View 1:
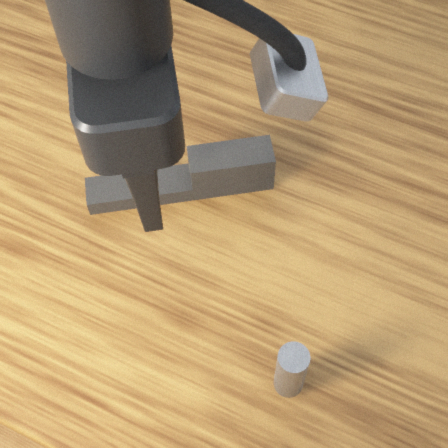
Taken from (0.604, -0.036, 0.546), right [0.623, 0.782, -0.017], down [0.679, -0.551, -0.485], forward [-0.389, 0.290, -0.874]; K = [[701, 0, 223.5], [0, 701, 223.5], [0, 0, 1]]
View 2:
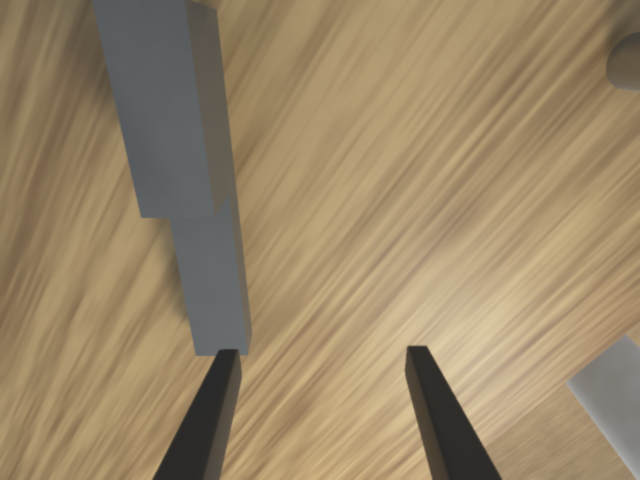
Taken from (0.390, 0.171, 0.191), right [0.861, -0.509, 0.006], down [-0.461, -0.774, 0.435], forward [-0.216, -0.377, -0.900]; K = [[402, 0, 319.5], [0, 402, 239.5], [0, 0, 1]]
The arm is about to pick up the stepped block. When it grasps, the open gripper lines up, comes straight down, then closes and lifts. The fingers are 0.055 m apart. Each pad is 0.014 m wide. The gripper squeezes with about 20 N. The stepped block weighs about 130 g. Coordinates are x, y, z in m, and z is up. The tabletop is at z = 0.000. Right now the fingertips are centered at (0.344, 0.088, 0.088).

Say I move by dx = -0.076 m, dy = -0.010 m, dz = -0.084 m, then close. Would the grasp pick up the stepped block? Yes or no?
Yes

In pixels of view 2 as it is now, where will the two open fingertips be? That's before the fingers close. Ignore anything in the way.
(167, 321) and (263, 319)

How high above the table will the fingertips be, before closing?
0.003 m
